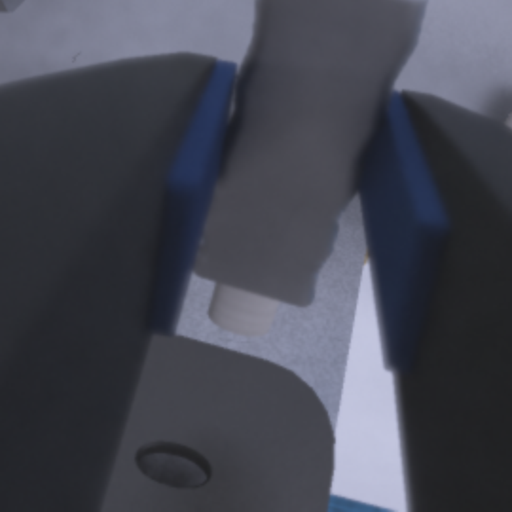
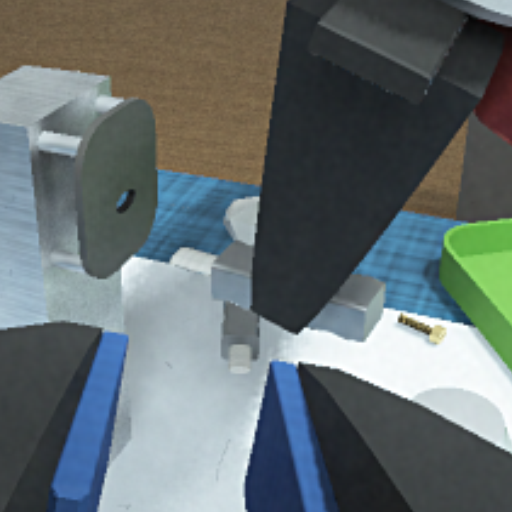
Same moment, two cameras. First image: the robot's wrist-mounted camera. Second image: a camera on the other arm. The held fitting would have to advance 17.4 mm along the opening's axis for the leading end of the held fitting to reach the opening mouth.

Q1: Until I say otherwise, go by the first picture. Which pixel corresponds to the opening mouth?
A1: (173, 464)
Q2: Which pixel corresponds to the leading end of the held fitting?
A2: (238, 322)
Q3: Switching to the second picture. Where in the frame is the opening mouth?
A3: (126, 201)
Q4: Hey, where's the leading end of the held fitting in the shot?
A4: (177, 255)
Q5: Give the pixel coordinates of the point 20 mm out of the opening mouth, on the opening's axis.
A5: (192, 215)
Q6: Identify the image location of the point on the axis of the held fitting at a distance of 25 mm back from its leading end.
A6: (261, 279)
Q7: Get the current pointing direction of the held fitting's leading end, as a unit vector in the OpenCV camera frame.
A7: [-0.86, -0.27, 0.43]
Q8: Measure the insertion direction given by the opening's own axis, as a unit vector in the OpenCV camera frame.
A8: [-0.90, -0.24, 0.37]
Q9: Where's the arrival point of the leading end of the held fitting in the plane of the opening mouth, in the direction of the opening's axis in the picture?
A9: (121, 242)
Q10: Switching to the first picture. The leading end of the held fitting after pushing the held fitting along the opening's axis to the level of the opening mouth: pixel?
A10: (224, 395)
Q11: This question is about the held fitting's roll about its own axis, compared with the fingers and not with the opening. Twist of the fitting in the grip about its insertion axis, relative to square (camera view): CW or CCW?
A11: CW
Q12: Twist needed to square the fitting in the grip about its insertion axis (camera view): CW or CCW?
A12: CCW
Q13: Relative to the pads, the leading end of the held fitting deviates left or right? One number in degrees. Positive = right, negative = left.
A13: -4
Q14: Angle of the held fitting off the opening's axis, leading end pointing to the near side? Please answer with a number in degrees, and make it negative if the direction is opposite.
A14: -1
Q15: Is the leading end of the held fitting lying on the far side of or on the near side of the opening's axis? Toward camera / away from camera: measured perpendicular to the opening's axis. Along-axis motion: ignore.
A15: far side
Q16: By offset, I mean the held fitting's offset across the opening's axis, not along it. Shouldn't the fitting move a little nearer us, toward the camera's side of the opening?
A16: Yes
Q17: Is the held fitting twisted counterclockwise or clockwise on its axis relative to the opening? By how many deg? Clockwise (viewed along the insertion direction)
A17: 2° counterclockwise
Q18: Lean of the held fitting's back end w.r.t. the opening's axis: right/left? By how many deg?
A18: 4° right
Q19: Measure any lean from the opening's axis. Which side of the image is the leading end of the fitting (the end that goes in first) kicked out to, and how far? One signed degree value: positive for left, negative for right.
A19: 4°
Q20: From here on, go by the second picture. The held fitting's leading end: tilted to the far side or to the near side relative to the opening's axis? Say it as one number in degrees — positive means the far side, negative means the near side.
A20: 4
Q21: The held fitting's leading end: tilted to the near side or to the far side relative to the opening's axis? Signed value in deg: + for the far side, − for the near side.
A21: 4
